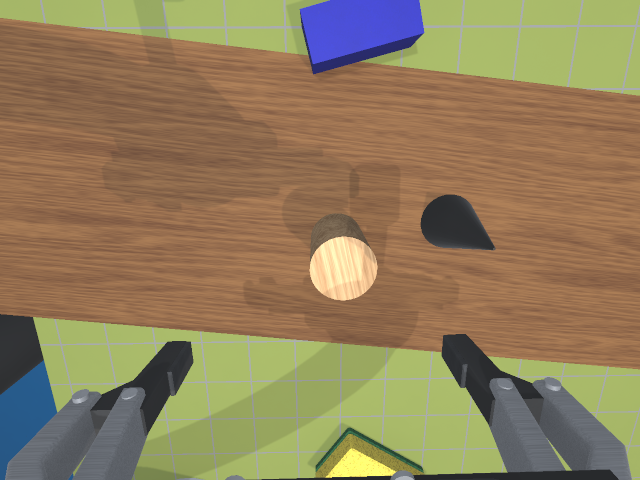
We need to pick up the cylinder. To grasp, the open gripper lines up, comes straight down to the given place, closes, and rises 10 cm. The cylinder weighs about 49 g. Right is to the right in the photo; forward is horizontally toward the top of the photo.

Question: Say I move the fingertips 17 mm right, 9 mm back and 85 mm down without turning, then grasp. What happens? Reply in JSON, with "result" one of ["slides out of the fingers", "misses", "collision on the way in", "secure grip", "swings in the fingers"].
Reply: {"result": "slides out of the fingers"}

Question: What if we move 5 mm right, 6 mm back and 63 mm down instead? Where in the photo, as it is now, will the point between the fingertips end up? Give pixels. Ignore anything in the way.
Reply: [325, 297]

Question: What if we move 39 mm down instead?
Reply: [317, 306]

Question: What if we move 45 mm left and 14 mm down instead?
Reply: [216, 331]

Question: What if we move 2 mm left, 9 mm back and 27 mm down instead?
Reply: [313, 334]

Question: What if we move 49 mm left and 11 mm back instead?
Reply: [200, 372]

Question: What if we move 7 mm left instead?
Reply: [300, 348]

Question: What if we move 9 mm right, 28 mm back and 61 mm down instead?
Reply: [332, 330]
